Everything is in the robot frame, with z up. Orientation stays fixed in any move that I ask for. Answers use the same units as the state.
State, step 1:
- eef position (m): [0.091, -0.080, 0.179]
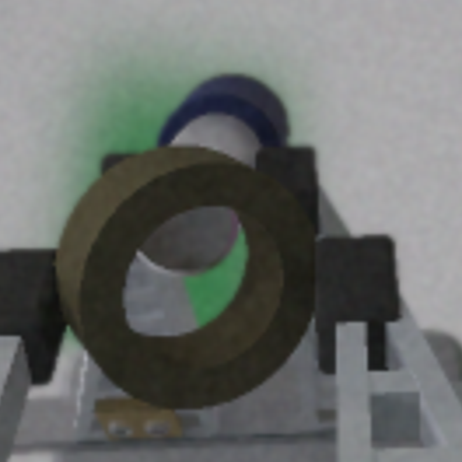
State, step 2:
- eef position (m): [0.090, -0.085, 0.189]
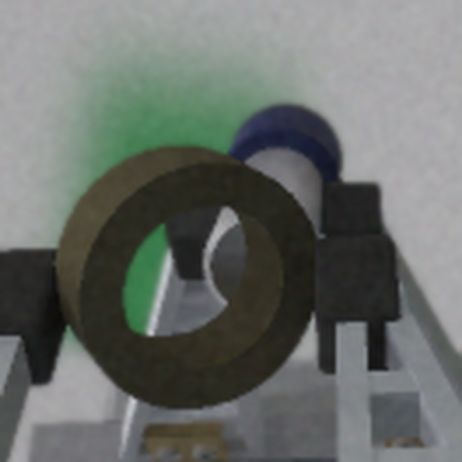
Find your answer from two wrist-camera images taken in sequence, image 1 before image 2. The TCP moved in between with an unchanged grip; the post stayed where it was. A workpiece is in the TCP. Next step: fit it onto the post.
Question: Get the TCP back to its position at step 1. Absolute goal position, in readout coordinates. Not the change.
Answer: [0.091, -0.080, 0.179]
